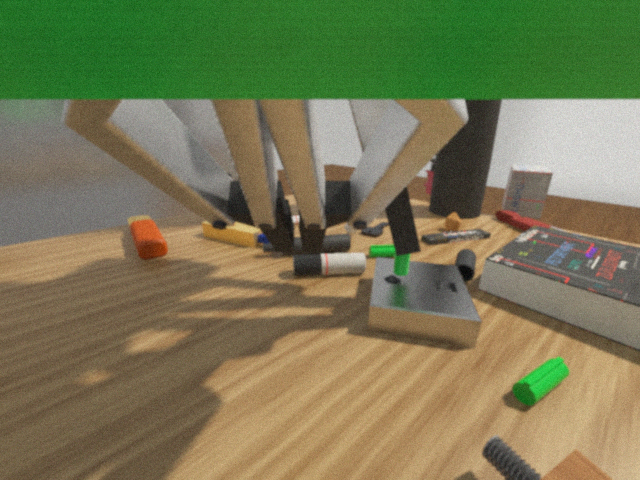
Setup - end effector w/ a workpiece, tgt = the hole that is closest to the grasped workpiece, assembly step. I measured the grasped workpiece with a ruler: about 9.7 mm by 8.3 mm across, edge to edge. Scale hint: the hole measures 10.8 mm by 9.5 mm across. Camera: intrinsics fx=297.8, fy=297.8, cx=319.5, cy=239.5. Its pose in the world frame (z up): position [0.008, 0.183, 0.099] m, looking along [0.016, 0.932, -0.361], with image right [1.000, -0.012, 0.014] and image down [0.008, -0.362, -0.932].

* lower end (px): (400, 271)
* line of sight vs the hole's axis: 62.2 degrees
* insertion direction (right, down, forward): [-0.01, 0.93, 0.36]
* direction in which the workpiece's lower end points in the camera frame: [0.04, 0.86, 0.51]
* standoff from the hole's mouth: 4.4 mm
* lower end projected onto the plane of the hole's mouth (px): (399, 278)

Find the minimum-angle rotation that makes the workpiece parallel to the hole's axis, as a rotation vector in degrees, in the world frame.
[-10, 3, 0]

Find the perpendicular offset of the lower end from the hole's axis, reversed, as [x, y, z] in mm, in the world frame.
[-4.5, -1.9, 0.0]

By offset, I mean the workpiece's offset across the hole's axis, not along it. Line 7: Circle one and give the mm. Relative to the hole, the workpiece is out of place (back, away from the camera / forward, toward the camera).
Back, away from the camera, 3.1 mm

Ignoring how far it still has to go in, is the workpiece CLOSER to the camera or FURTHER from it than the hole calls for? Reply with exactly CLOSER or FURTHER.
FURTHER

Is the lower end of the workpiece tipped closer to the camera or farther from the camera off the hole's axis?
farther

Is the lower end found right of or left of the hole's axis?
right

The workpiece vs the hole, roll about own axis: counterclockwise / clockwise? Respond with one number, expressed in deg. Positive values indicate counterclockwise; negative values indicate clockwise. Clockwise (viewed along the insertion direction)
-20.5
